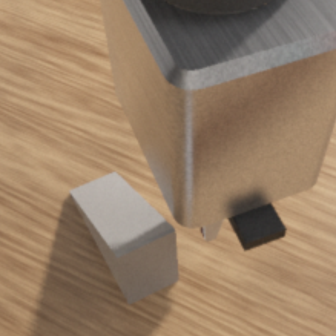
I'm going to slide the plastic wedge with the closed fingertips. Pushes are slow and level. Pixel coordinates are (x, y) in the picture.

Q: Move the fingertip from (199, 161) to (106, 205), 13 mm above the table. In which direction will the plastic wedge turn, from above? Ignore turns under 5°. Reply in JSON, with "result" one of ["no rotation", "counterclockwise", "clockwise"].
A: {"result": "counterclockwise"}
